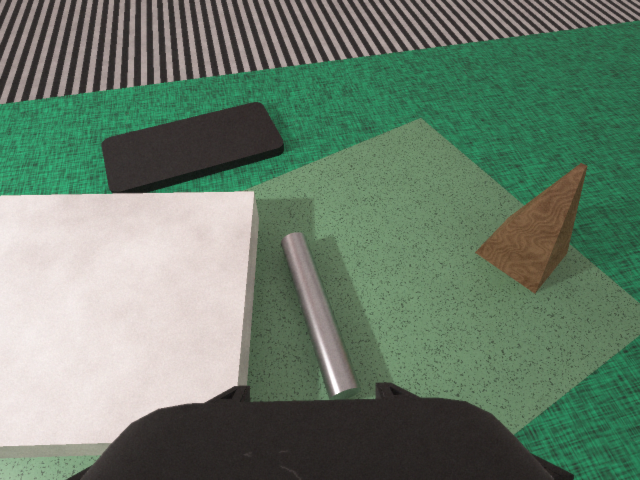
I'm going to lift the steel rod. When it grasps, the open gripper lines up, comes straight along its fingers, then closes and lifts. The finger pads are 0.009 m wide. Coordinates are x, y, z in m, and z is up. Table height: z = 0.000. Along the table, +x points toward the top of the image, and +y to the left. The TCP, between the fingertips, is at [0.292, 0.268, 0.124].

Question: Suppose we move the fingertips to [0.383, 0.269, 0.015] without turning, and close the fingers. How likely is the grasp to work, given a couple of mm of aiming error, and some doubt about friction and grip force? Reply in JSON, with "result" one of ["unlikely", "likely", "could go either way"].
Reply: {"result": "likely"}

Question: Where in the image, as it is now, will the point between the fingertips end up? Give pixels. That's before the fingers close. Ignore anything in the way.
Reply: [313, 305]

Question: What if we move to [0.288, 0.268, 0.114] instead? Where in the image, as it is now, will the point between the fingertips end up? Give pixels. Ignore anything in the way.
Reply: [313, 419]

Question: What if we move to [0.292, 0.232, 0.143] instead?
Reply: [433, 380]
